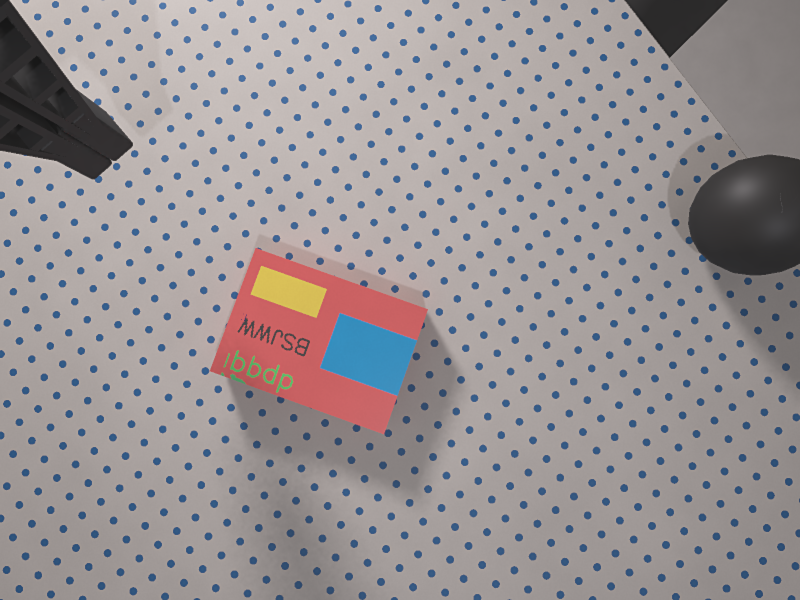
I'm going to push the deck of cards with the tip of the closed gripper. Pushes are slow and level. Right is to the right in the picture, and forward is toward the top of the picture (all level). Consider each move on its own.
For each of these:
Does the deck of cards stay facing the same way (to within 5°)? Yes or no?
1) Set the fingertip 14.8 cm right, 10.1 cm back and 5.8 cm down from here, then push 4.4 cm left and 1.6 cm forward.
Yes
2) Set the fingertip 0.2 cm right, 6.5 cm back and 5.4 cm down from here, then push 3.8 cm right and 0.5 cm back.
Yes
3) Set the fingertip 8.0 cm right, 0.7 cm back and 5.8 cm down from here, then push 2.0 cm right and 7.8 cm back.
No
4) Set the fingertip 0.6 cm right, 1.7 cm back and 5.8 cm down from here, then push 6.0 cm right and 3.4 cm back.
No
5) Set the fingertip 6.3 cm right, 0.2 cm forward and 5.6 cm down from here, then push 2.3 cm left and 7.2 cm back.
No
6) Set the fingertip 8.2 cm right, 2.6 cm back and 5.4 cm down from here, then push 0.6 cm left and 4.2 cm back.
Yes
